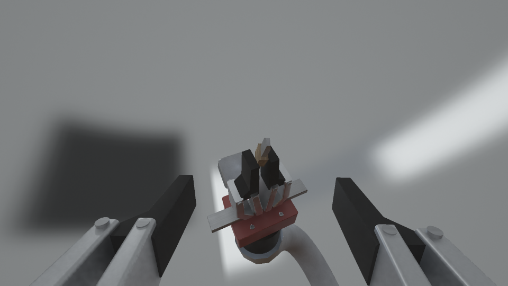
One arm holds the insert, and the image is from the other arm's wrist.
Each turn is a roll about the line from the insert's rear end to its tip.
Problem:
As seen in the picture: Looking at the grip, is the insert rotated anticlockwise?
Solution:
no
